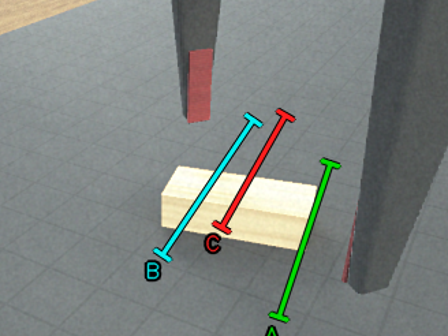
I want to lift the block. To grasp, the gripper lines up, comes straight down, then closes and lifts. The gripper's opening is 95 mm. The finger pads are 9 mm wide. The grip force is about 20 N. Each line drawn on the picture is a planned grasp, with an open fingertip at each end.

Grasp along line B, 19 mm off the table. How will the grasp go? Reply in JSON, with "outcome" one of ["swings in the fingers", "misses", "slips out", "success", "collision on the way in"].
{"outcome": "misses"}
